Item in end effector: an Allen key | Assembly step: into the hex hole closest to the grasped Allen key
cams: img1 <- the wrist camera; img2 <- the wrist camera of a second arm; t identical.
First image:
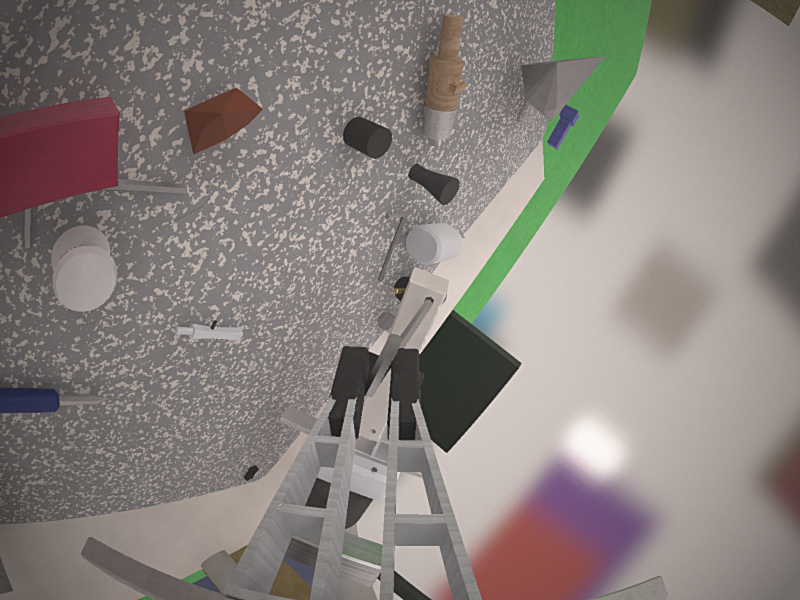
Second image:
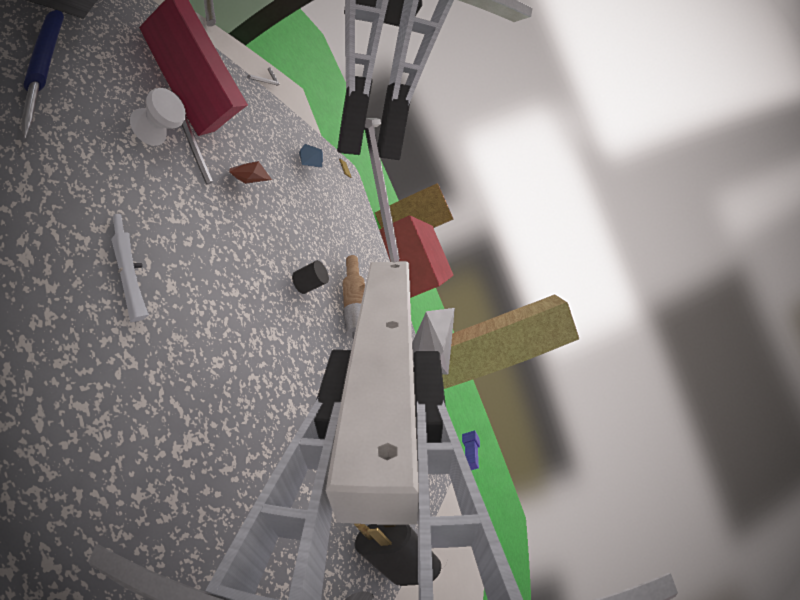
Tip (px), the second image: (395, 260)
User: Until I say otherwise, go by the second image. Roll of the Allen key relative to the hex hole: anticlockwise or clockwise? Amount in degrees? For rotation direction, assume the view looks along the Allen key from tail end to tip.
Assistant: Hard to tell from this view: somewhere between 20° clockwise and 9° anticlockwise. I'd look again from closer, or from another side.
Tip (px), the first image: (428, 303)
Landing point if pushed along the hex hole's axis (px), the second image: (395, 266)
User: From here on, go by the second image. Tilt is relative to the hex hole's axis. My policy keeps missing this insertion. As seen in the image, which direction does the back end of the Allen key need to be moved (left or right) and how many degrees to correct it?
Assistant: Right, 10 degrees
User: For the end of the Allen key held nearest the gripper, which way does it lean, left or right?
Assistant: left
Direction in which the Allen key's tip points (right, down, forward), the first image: [0.33, -0.42, 0.85]
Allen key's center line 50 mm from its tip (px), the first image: (386, 365)
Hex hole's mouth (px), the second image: (395, 266)
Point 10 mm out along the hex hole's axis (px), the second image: (394, 245)
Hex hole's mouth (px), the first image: (429, 300)
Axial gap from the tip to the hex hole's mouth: 3 mm
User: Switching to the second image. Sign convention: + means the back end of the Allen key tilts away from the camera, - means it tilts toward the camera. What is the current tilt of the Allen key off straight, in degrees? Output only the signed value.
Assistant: -2
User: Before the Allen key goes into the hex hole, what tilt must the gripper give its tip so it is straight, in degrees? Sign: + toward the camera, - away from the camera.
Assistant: +2°
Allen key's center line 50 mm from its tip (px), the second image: (374, 152)
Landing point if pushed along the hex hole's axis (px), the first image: (429, 300)
